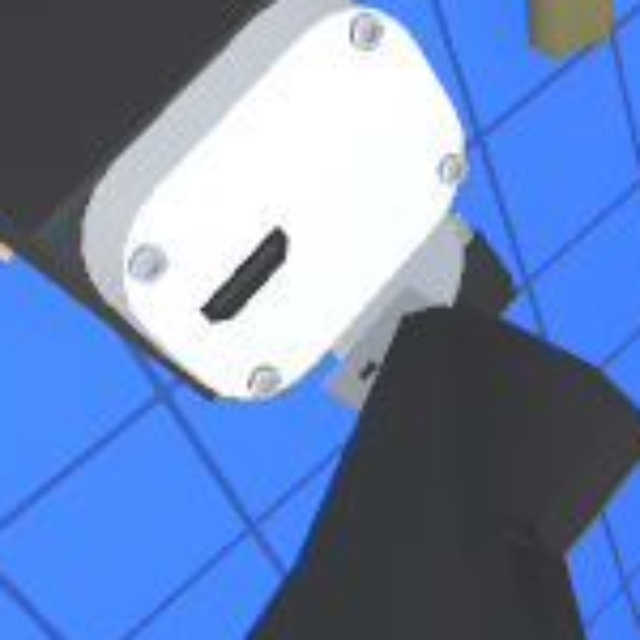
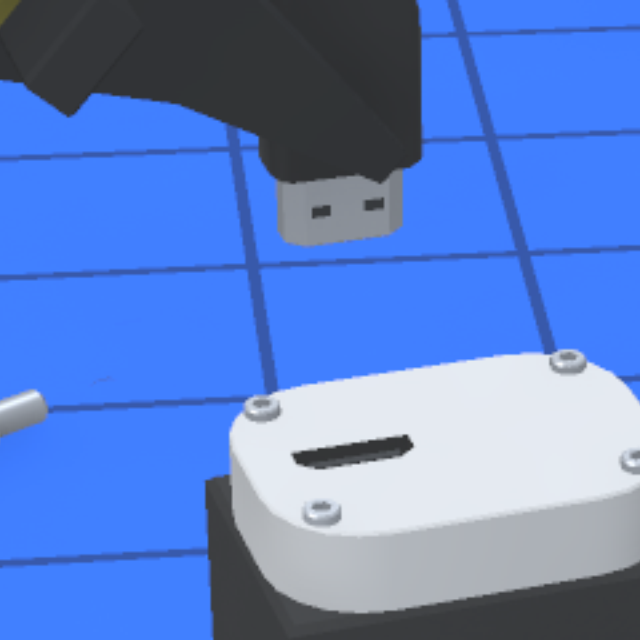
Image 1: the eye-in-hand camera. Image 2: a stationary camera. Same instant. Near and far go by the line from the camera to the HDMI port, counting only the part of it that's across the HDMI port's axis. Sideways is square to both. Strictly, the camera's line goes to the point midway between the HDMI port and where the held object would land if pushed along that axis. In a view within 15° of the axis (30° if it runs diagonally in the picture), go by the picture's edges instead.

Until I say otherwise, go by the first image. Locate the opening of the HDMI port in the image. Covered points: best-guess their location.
(249,278)

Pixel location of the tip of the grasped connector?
(372,344)

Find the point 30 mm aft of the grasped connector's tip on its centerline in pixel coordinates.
(573,467)

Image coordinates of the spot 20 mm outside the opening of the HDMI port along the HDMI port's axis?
(346,337)

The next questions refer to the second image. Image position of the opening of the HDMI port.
(354,453)

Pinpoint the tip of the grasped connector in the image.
(342,233)

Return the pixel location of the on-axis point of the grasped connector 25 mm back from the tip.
(337,28)

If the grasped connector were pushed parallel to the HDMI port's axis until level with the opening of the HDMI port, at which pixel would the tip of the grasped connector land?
(348,440)

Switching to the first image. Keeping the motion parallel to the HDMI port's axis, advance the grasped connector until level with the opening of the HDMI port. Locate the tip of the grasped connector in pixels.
(236,262)

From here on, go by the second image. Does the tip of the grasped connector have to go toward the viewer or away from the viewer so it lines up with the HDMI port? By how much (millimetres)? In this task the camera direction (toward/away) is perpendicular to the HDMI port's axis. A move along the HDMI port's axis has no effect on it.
toward, 3 mm

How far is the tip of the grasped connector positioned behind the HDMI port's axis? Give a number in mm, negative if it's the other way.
+3

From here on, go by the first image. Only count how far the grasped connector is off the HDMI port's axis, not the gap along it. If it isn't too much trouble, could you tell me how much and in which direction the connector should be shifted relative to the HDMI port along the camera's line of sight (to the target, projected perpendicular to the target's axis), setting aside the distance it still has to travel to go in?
3 mm away from the camera

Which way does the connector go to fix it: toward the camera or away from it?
Away from the camera, 3 mm.

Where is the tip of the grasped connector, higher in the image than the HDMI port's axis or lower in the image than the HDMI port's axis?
higher
